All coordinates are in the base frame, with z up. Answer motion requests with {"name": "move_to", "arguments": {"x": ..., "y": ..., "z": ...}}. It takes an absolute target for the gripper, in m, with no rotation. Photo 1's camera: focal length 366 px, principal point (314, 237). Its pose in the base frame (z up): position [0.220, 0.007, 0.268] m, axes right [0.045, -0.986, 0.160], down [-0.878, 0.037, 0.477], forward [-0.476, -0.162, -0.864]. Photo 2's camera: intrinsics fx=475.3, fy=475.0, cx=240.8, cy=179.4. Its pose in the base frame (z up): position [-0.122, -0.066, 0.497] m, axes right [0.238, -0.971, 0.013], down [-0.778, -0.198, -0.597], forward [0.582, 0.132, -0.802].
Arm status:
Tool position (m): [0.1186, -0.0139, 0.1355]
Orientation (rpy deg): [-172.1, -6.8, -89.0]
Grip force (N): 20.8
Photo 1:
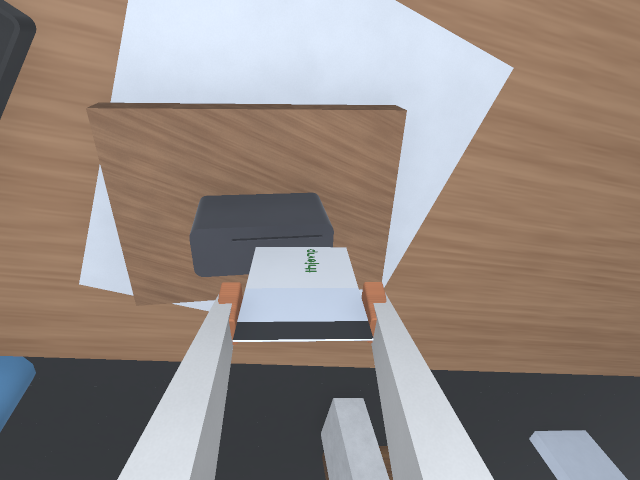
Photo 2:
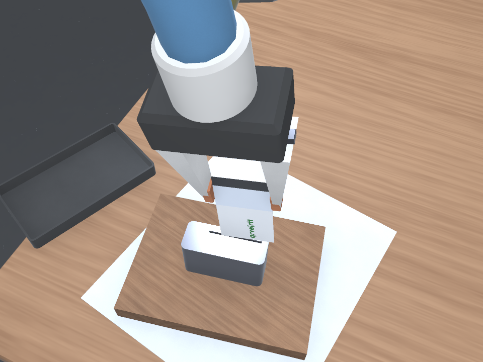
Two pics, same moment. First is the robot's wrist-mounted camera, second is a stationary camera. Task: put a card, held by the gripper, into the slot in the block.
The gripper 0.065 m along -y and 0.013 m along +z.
{"name": "move_to", "arguments": {"x": 0.1186, "y": -0.0789, "z": 0.1485}}
